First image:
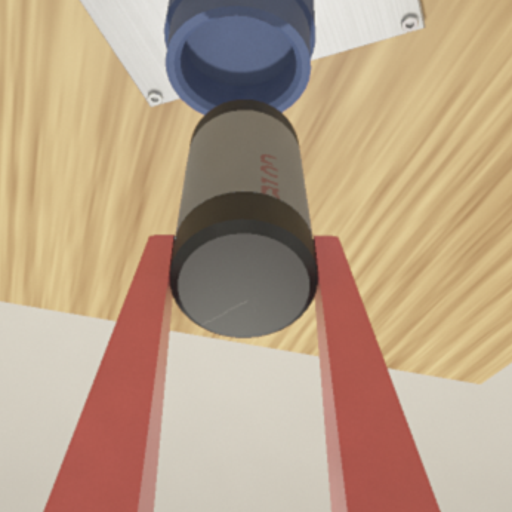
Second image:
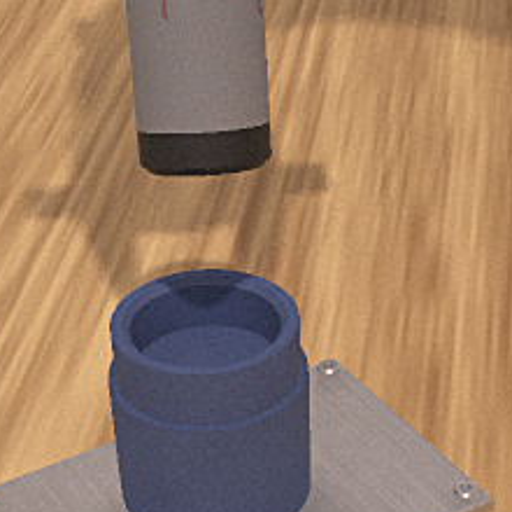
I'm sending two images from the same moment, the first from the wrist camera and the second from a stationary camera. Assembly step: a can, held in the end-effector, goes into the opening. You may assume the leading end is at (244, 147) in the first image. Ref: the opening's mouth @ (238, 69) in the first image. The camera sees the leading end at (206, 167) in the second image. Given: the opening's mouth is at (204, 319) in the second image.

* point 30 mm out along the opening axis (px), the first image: (234, 136)
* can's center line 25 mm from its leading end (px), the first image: (244, 192)
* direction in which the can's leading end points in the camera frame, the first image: [-0.01, -0.56, 0.83]
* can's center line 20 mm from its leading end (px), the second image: (199, 77)
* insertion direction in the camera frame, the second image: [0.04, 0.74, 0.67]
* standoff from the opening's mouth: 38.3 mm
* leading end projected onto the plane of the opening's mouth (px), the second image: (215, 309)
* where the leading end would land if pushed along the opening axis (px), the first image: (248, 60)
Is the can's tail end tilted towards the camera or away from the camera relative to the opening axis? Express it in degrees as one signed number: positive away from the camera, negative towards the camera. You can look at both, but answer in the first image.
-19.7
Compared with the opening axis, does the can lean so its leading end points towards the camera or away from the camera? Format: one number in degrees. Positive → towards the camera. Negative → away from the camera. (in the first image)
-19.7
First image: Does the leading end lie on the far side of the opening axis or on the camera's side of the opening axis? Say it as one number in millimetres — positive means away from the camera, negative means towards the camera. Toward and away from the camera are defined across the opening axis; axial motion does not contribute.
-4.0
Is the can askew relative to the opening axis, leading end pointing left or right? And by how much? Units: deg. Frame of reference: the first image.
0.8° left
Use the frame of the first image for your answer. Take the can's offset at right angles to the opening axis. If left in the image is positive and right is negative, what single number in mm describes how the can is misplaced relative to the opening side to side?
-3.1 mm
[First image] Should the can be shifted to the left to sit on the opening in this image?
Yes
